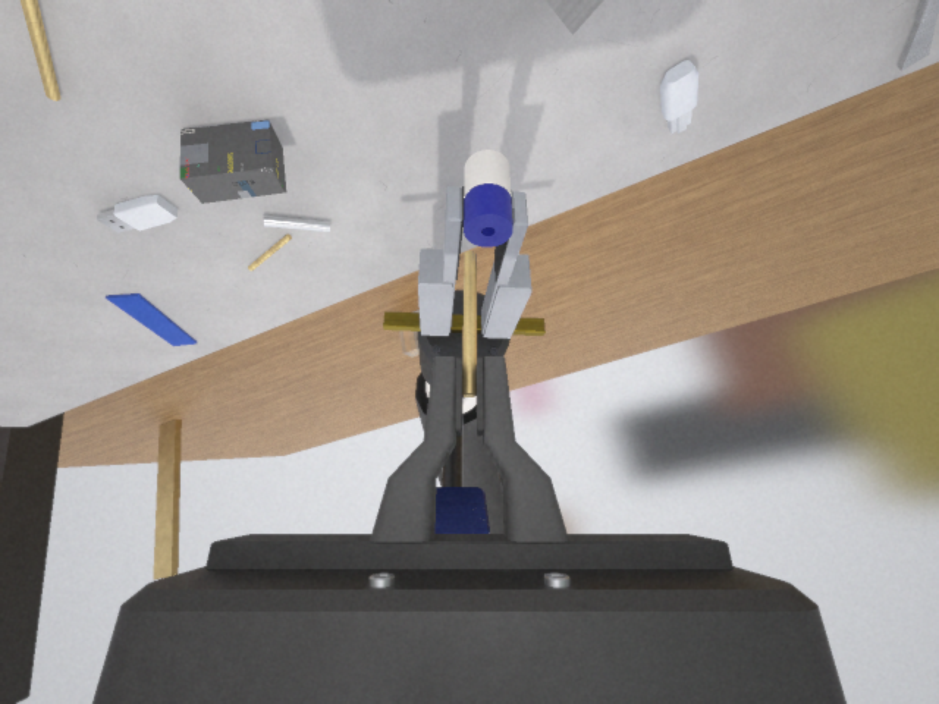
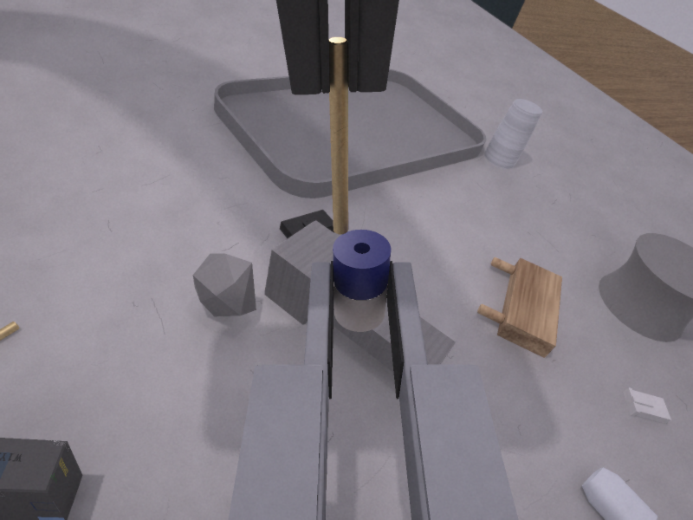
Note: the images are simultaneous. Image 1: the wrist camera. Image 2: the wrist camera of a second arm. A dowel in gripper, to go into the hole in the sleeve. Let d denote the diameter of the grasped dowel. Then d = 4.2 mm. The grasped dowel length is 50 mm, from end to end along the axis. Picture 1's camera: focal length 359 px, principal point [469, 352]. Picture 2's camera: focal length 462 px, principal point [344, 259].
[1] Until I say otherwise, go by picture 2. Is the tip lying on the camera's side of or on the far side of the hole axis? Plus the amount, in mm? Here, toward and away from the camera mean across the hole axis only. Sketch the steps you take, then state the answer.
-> Picture 2: tip at [340, 230], hole at [361, 248]
Picture 1: tip at [470, 253], hole at [488, 231]
Let g be the gap along the axis, d the offset away from picture 2's camera, and s the offset to the right in picture 2
s ≈ -6.1 mm
In picture 2 it looks 4.7 mm out along the axis: 0.74 g + 0.67 d + 0.02 s = 4.7
In picture 1 it looks 6.9 mm out along the axis: 0.77 g - 0.62 d + 0.11 s = 6.9
Solving: g = 8.3 mm, d = -1.9 mm
Answer: camera's side, 1.9 mm
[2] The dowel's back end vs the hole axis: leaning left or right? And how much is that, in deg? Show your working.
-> Tip at [340, 230]
50 mm back along its center line: [337, 40]
If it were straight, that would be at [339, 41]
The difference has a component of 2.1 px left
At about 4.91 px/mm, that's 2.1 / 4.91 = 0.4 mm
Its back end leans asin(0.4 / 50) = 0° that way
Answer: 0°
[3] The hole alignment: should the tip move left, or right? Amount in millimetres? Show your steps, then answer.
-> Tip at [340, 230], hole at [361, 248]
Gap along the axis ≈ 8.3 mm
Pushed straight in, it lands at [341, 252]
Its miss has a component of 20.8 px left
Scale that way ≈ 3.43 px/mm
Offset = 20.8 / 3.43 = 6.1 mm
Answer: right, 6.1 mm
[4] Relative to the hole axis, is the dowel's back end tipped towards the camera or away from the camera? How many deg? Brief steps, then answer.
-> Tip at [340, 230]
50 mm back along its center line: [337, 40]
If it were straight, that would be at [339, 41]
The difference has a component of 1.0 px away from the camera
At about 1.71 px/mm, that's 1.0 / 1.71 = 0.6 mm
Its back end leans asin(0.6 / 50) = 1° that way, so its tip points towards the camera
Answer: away, 1°
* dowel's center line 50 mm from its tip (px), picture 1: [469, 395]
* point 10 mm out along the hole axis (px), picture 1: [488, 255]
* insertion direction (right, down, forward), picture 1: [0.00, -0.93, 0.36]
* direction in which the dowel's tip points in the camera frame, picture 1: [0.01, -0.93, 0.37]
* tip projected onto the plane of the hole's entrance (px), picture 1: [470, 234]
